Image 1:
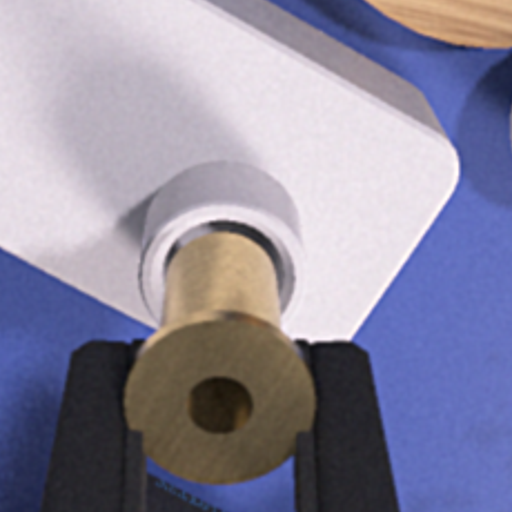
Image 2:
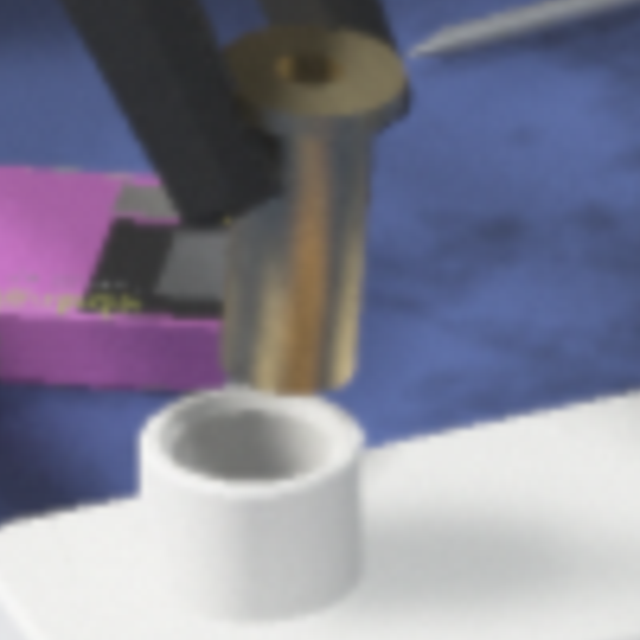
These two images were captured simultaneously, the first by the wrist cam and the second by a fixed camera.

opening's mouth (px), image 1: (223, 280)
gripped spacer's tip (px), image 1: (221, 284)
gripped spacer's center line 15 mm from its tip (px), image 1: (220, 347)
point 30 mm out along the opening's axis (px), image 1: (223, 437)
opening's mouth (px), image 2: (252, 437)
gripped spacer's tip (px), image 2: (287, 360)
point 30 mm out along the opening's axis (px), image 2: (251, 97)
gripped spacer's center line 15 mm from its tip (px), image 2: (300, 195)
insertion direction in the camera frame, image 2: [0.02, 0.81, 0.58]
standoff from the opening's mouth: 7.9 mm
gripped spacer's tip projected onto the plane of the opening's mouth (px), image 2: (287, 448)
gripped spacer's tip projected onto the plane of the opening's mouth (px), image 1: (221, 251)
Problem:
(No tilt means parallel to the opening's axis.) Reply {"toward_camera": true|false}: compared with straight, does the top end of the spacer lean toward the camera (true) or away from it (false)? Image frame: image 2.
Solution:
{"toward_camera": true}
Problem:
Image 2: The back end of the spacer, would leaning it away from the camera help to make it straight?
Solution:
Yes
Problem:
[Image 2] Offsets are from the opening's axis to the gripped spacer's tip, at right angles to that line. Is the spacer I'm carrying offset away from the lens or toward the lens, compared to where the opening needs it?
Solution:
It's offset toward the lens.
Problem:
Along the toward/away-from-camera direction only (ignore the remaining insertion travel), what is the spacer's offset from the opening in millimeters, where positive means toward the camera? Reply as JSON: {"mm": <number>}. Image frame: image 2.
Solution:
{"mm": 1.9}
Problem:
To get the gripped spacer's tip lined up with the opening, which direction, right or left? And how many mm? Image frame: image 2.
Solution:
2.8 mm left
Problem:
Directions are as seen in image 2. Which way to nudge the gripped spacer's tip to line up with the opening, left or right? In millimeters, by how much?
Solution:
2.8 mm left
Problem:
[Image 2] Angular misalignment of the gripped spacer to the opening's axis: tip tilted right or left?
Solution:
left
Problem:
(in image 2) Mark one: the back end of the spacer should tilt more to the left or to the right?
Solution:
left
